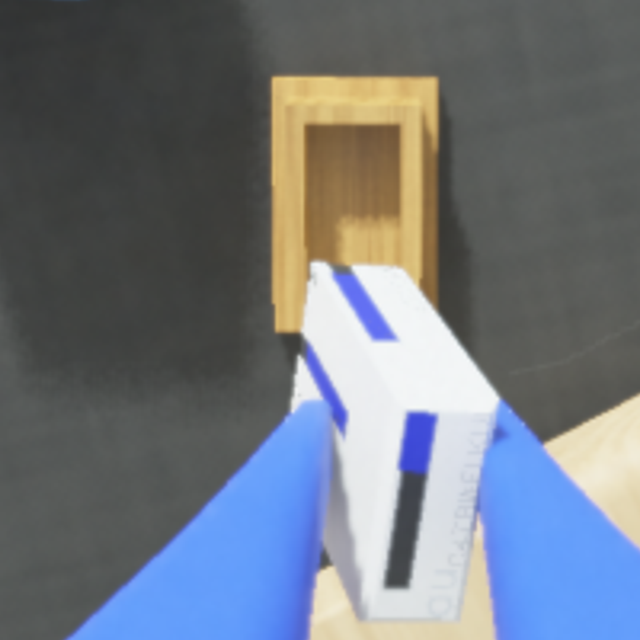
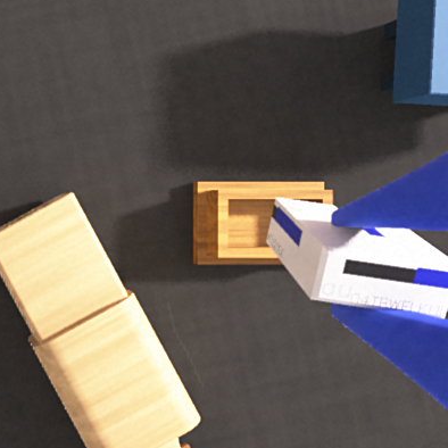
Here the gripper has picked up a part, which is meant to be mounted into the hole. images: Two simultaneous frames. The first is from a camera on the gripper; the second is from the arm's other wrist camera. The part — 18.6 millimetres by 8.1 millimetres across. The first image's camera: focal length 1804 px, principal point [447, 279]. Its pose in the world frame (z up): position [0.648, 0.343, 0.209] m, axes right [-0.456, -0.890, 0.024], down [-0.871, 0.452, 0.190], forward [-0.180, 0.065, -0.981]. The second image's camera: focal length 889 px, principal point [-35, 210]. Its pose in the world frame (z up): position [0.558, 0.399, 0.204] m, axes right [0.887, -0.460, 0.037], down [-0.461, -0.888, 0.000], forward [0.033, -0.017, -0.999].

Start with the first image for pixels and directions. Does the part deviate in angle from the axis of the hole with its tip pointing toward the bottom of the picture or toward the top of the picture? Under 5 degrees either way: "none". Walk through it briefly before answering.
Tip at [341, 360]
30 mm back along its center line: [425, 507]
If it were straight, that would be at [327, 455]
The difference has a component of 58.0 px toward the bottom of the picture
At about 12.94 px/mm, that's 58.0 / 12.94 = 4.5 mm
Its tail end leans asin(4.5 / 30) = 9° that way, so its tip points toward the top of the picture
Final answer: Up

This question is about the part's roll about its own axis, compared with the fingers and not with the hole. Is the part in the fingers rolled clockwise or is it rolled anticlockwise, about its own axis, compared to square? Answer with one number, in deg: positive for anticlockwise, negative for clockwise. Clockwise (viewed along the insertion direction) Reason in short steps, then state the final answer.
Across its tip, its midline runs from [305, 358] to [376, 361]
Square in the fingers, that would run from [305, 363] to [376, 356]
So it's rolled about 9° clockwise
Final answer: -9

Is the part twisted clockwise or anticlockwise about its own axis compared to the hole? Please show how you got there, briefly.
Across its tip, its midline runs from [305, 358] to [376, 361]
Matched to the hole, that would run from [305, 363] to [376, 357]
So it's rolled about 7° clockwise
Final answer: Clockwise

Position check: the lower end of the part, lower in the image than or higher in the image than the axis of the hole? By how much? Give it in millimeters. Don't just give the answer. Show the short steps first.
Tip at [341, 360], hole at [353, 219]
Gap along the axis ≈ 38.9 mm
Pushed straight in, it lands at [352, 278]
Its miss has a component of 59.2 px toward the bottom of the picture
Scale that way ≈ 8.9 px/mm
Offset = 59.2 / 8.9 = 6.7 mm
Final answer: 6.7 mm lower

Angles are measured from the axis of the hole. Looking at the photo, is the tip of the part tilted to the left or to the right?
To the left.

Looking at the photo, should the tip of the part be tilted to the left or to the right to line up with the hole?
To the right.
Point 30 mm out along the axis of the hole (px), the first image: [344, 269]
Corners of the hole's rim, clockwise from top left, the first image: [303, 123], [401, 123], [401, 312], [305, 312]
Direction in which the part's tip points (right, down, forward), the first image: [-0.26, -0.33, 0.91]
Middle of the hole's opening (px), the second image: [275, 223]
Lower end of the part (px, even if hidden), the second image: [323, 226]
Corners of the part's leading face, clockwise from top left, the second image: [278, 201], [377, 215], [369, 251], [270, 237]
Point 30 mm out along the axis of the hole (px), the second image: [338, 225]
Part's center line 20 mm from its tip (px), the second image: [359, 260]
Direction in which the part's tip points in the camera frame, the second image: [0.11, -0.24, 0.96]
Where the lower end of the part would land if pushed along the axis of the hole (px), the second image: [245, 223]
